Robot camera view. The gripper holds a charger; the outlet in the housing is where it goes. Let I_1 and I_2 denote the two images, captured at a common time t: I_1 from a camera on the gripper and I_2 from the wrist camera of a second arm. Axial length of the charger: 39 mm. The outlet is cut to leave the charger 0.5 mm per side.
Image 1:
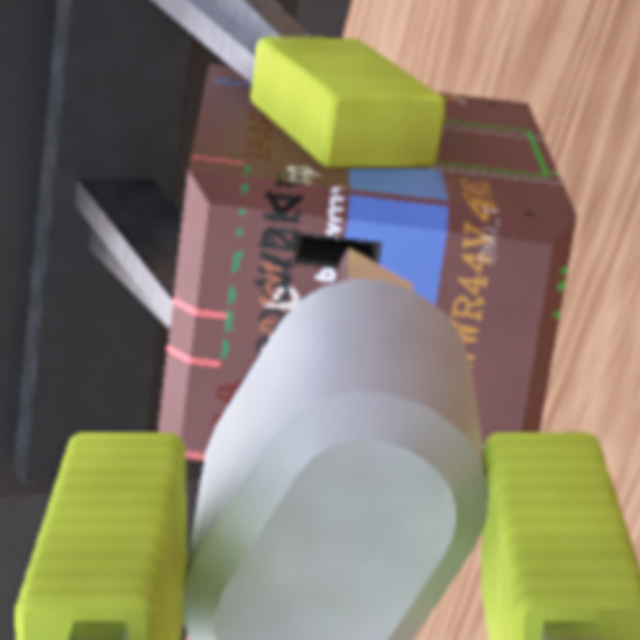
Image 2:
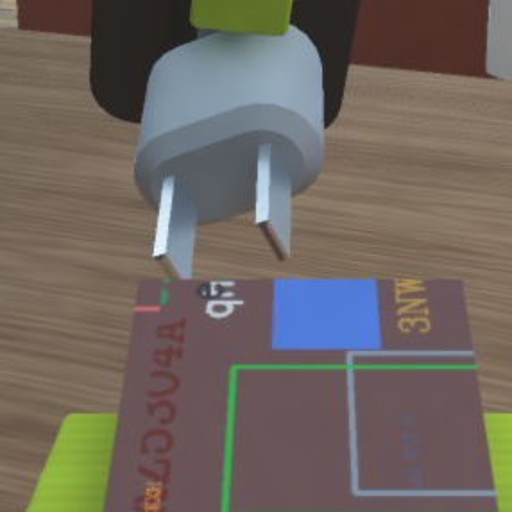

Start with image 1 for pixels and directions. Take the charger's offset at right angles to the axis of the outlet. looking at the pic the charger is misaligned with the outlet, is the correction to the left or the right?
to the left
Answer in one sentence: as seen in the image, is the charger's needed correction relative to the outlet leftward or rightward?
Its needed correction is leftward.
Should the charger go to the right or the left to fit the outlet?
It should go to the left.
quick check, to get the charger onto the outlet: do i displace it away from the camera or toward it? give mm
away from the camera, 6.0 mm
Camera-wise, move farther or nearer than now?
Farther
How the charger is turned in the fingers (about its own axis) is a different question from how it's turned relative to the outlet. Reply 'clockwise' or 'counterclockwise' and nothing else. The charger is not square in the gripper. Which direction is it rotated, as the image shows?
clockwise
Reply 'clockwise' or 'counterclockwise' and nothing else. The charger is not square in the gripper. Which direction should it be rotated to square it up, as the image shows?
counterclockwise
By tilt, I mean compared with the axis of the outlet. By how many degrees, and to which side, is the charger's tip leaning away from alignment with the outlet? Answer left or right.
2 degrees, right
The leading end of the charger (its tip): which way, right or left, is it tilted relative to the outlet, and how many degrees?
Right, 2°
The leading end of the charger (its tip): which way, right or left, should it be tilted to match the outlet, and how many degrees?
Left, 2°
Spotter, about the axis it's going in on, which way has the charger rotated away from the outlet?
Clockwise
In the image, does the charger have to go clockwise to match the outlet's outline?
No.
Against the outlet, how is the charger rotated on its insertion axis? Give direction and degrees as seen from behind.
Clockwise 23°
